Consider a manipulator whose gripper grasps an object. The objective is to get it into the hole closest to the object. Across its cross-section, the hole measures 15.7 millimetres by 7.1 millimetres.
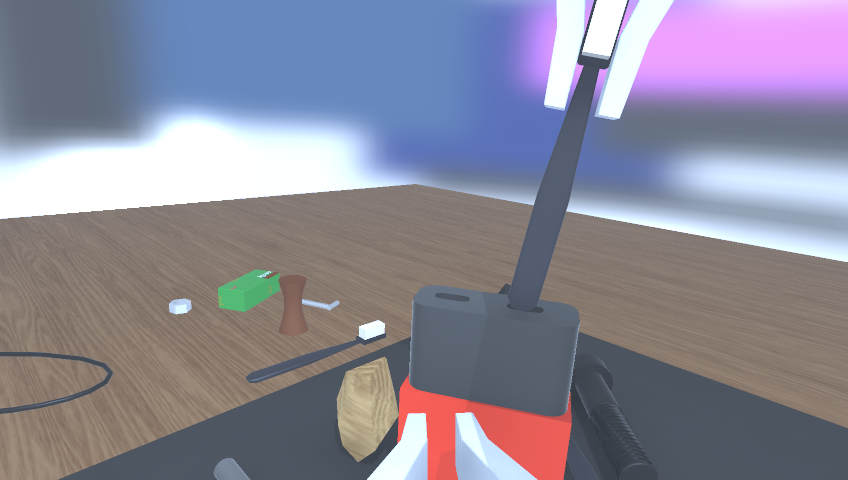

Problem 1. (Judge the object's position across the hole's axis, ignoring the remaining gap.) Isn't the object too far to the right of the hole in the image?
No
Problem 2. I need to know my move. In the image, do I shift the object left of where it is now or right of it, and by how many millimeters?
Right of it, 2.0 mm
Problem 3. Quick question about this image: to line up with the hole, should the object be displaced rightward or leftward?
It should be displaced rightward.
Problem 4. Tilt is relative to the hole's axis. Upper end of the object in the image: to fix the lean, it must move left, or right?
left
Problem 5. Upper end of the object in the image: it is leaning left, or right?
right
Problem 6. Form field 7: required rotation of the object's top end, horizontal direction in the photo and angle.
Left, 9°
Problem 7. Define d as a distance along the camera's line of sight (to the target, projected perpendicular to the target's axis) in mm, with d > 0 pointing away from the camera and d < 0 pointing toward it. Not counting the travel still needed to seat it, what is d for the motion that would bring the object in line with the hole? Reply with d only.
4.2
